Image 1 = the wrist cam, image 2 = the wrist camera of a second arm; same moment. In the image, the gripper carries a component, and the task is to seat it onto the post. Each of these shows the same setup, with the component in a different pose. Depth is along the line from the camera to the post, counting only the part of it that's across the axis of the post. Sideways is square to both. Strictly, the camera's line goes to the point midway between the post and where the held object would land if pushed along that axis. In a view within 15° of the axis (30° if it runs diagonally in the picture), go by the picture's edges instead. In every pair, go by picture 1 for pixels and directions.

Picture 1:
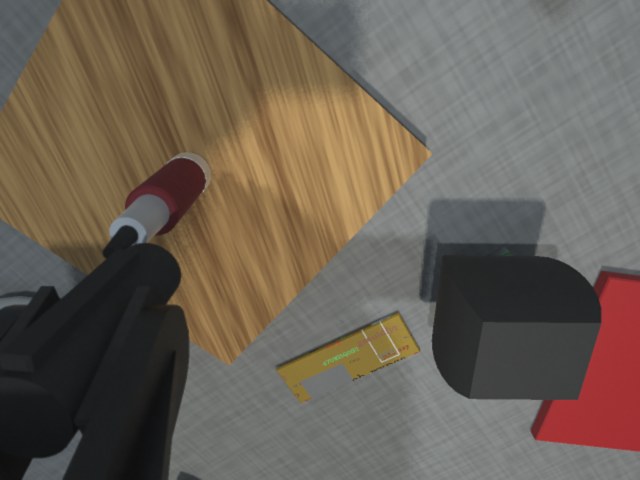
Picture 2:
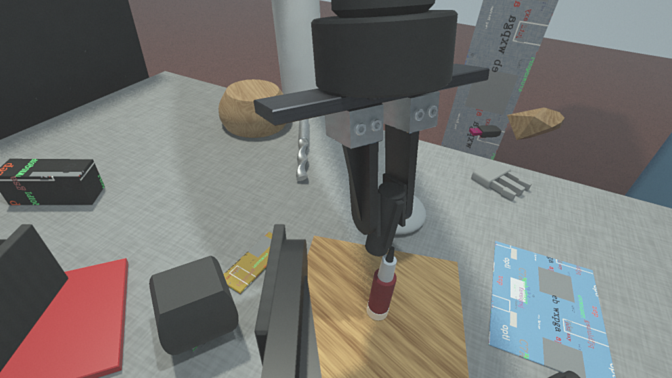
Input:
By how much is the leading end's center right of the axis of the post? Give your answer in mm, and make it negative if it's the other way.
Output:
+8.8
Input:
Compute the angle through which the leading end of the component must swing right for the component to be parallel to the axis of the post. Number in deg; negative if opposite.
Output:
-3
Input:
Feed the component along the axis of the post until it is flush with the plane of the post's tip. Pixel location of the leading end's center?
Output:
[152, 268]
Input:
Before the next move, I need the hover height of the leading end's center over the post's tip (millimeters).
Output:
1.1 mm

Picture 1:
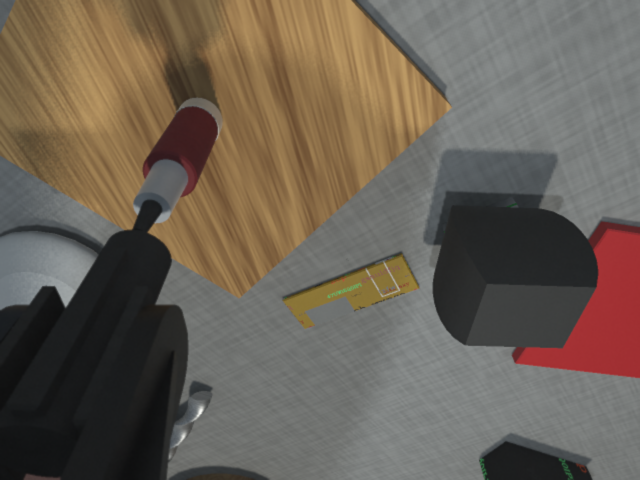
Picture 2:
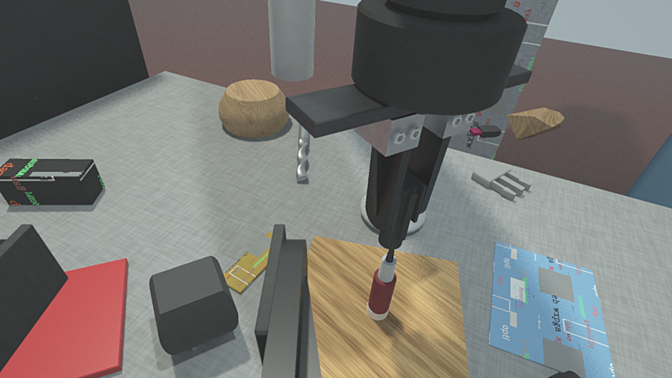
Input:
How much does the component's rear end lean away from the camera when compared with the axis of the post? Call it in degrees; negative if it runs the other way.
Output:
0
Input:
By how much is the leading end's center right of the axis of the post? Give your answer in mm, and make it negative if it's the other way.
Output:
+2.2
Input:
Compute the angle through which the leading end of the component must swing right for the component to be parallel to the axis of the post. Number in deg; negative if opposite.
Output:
0
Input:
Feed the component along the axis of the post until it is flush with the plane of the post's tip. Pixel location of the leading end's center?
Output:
[148, 237]
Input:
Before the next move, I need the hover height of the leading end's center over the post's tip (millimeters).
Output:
6.0 mm

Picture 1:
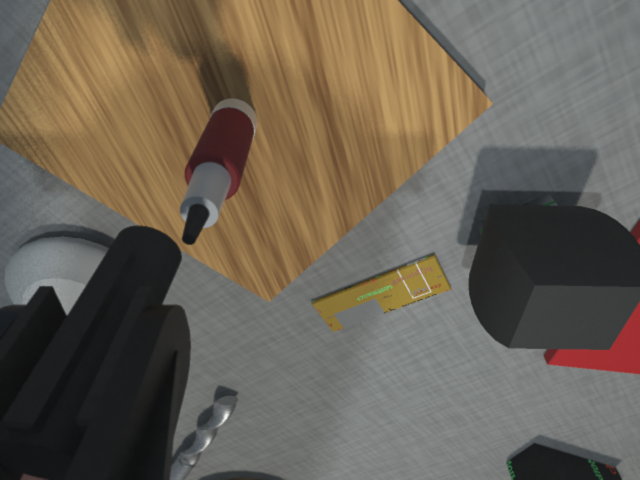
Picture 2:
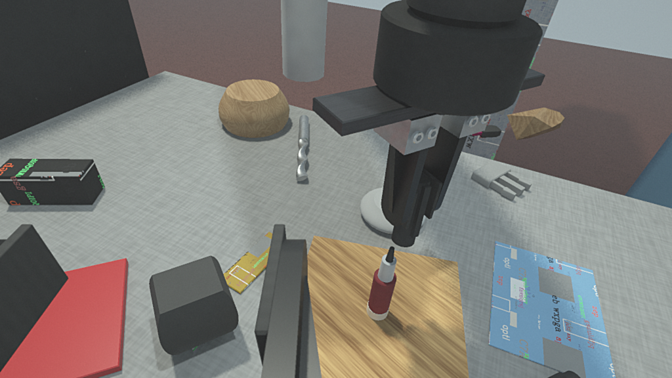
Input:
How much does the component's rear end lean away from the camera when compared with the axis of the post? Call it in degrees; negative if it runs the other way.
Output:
+7
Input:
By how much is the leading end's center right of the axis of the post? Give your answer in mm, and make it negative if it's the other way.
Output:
-6.4
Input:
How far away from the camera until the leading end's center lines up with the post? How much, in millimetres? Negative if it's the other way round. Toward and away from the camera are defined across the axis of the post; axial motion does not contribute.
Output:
-3.8
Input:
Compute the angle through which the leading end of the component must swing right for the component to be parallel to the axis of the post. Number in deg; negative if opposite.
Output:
-2
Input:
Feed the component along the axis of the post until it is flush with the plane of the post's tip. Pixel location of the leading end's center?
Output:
[153, 240]
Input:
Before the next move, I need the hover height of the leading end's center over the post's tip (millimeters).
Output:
2.9 mm

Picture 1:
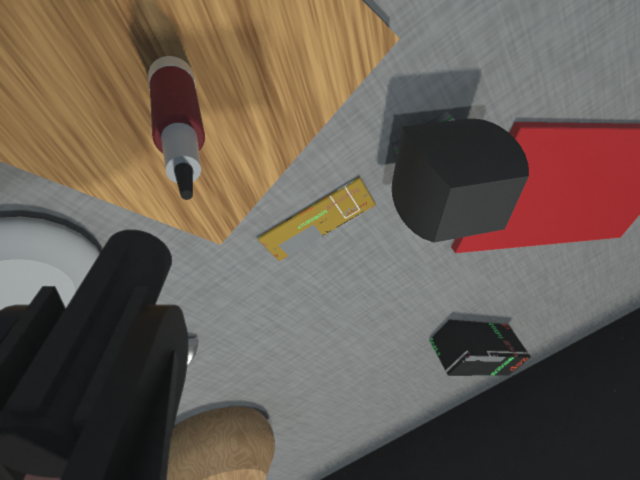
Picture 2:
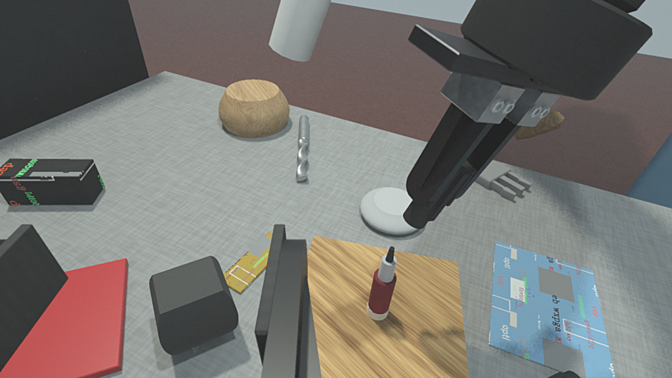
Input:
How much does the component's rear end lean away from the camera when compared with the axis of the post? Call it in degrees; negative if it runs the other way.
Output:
-6
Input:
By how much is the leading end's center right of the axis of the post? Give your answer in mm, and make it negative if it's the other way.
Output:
-10.9
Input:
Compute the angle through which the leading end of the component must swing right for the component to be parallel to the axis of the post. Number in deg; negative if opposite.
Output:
-17
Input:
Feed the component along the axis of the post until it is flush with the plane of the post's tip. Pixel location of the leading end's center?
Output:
[139, 200]
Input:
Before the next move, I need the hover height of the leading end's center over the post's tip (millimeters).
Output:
18.1 mm

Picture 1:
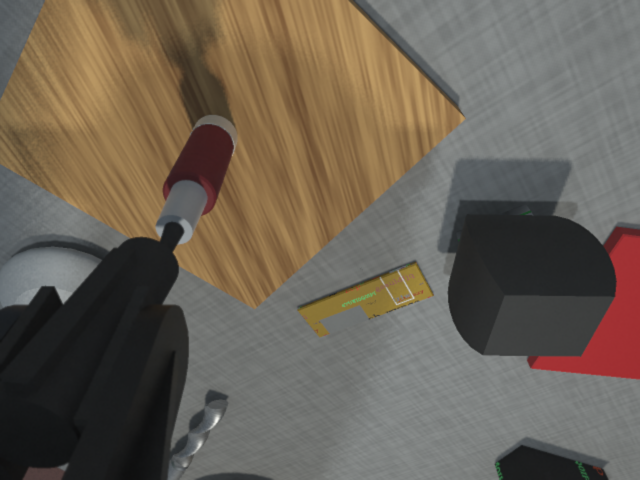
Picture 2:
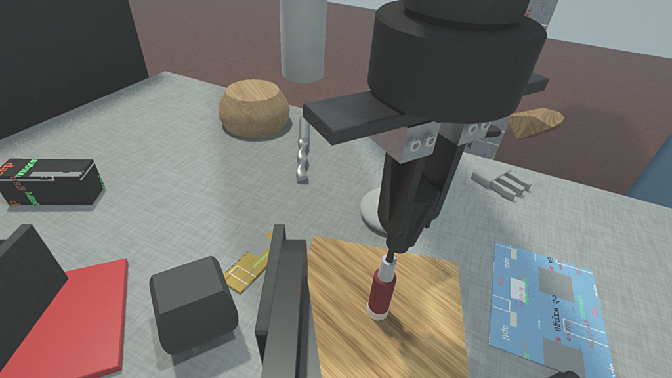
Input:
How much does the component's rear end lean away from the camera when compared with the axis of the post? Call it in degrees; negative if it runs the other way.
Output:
-6
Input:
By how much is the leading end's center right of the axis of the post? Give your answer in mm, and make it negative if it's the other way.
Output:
-2.1
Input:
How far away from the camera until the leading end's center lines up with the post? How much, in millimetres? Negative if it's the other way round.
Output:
+0.5
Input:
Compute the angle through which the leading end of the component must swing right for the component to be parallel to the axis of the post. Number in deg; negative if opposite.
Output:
-6
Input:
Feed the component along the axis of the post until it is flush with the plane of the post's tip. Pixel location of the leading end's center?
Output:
[153, 251]
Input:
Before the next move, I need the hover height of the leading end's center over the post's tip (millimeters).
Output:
4.1 mm
